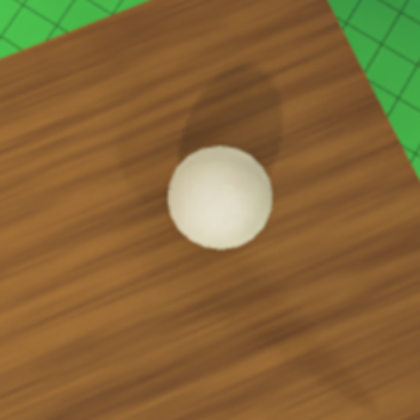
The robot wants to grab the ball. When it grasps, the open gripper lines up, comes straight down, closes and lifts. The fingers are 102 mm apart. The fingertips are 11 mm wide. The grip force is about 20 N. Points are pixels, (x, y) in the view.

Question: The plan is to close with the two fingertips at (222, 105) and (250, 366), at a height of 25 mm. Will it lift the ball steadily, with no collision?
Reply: Yes.
